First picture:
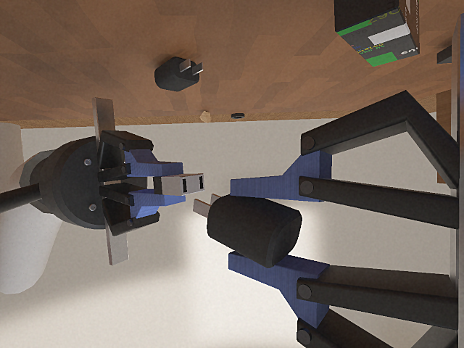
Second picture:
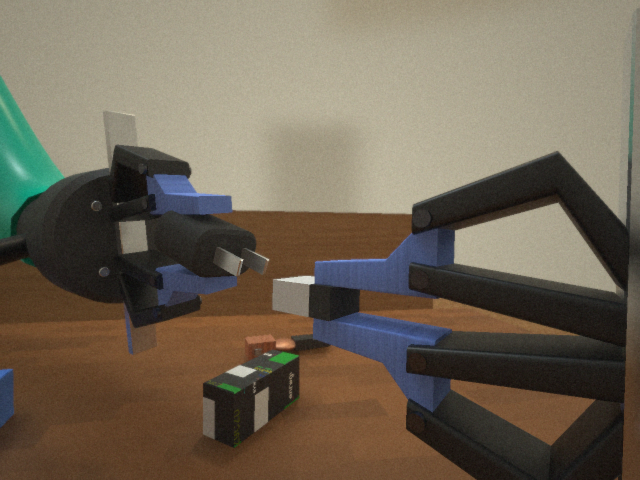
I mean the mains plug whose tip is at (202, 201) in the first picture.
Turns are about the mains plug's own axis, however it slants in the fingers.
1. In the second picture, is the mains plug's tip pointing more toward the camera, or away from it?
toward
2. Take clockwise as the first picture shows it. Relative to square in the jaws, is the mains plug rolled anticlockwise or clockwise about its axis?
anticlockwise
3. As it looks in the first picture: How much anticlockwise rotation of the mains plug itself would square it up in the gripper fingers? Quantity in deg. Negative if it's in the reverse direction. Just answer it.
-9
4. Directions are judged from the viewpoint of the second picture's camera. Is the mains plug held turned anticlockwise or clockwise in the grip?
clockwise
